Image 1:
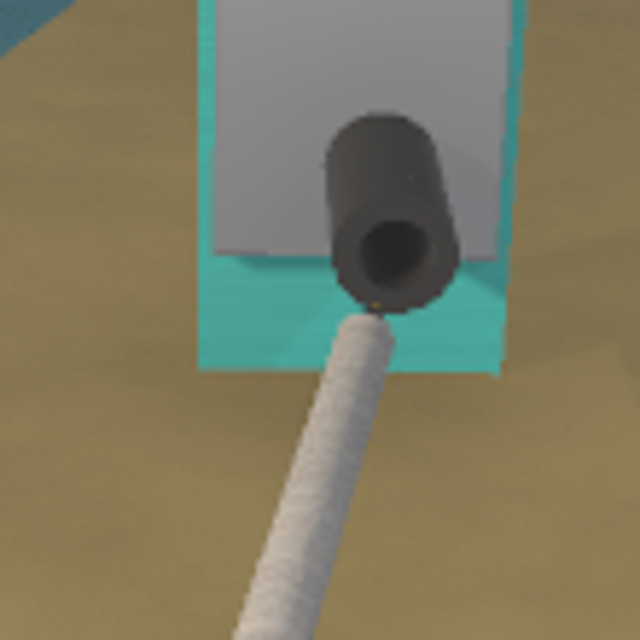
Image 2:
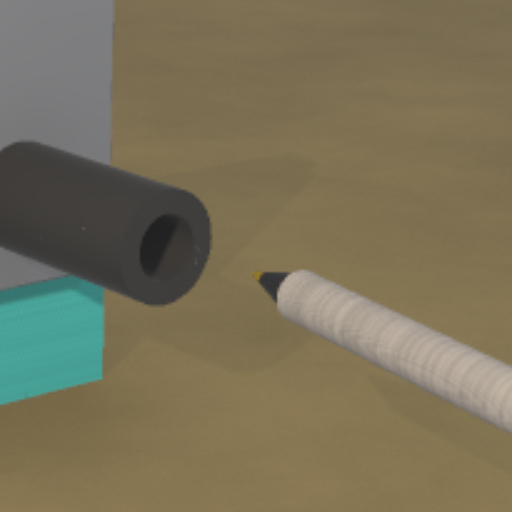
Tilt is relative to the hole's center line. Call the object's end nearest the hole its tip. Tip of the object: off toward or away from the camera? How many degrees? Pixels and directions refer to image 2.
Away, 9°

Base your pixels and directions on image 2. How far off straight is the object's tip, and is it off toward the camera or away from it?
9°, away from the camera

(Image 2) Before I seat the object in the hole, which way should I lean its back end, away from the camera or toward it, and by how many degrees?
Away from the camera, by 9 degrees.

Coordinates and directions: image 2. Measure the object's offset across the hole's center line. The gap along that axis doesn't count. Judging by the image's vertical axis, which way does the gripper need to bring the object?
Down

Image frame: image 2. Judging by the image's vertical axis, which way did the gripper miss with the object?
Up

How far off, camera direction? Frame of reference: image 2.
5.1 mm too close to the camera.

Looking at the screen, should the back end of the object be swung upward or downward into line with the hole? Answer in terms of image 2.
upward

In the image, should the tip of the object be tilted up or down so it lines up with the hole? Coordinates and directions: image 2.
down
